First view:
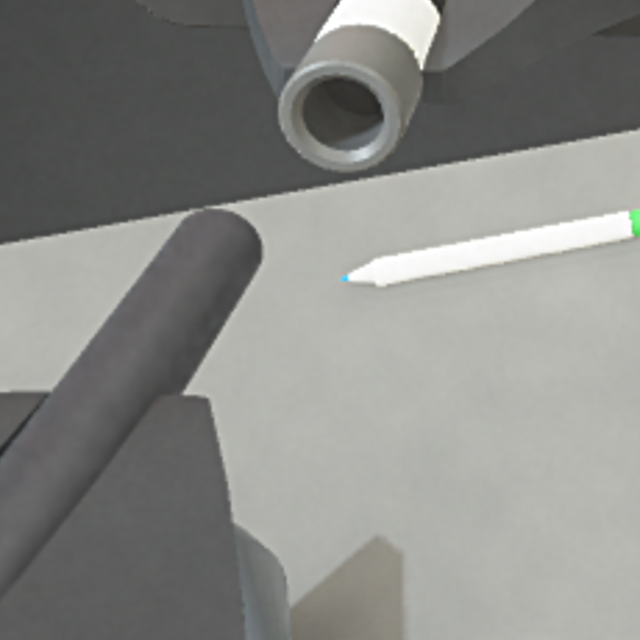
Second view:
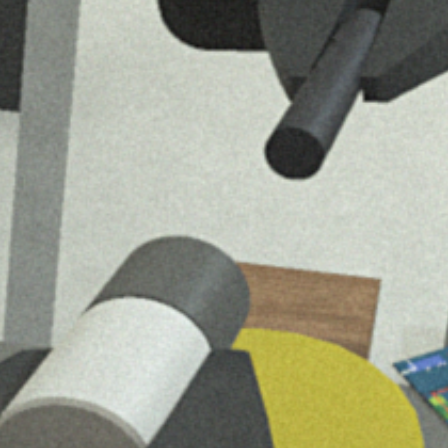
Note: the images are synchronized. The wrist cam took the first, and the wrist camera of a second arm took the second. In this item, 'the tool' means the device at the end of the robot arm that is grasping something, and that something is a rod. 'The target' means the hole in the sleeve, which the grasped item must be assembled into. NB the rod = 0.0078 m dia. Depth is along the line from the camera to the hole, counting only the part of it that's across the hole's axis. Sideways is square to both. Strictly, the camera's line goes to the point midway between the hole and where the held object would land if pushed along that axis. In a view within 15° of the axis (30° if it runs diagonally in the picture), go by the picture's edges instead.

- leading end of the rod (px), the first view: (218, 247)
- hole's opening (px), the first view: (340, 119)
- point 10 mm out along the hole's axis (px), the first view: (315, 165)
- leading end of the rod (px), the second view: (294, 154)
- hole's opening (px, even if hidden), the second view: (185, 291)
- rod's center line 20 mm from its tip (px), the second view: (332, 87)
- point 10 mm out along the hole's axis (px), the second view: (219, 239)
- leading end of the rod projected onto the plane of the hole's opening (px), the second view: (218, 277)
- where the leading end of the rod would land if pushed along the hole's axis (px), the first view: (306, 104)
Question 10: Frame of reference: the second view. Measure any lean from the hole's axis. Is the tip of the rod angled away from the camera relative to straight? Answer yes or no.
yes
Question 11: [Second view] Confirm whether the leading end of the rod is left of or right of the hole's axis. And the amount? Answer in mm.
2.0 mm right
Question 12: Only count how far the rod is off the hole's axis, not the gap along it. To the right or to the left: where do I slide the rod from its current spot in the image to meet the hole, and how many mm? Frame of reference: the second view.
To the left, 2.0 mm
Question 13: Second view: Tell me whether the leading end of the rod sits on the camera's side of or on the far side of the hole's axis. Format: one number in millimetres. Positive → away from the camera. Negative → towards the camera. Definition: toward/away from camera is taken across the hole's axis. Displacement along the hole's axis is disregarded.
-3.3
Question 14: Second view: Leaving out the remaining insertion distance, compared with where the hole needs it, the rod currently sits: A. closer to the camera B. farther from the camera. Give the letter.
A
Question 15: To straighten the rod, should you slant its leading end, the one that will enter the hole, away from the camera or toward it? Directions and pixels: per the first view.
toward
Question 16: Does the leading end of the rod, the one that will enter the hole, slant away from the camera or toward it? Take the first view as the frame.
away
